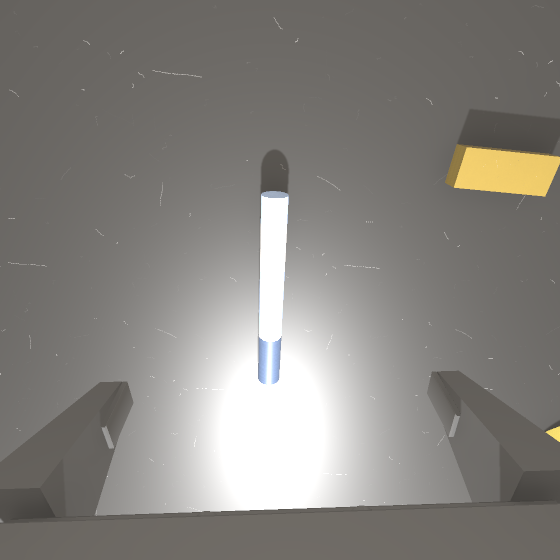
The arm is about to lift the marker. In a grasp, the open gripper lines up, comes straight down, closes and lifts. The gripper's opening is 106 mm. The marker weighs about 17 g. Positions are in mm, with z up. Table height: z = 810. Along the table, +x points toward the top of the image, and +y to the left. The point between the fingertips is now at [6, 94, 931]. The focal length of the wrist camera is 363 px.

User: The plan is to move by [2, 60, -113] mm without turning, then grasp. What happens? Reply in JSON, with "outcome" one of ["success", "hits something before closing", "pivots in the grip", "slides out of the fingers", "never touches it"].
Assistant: {"outcome": "hits something before closing"}
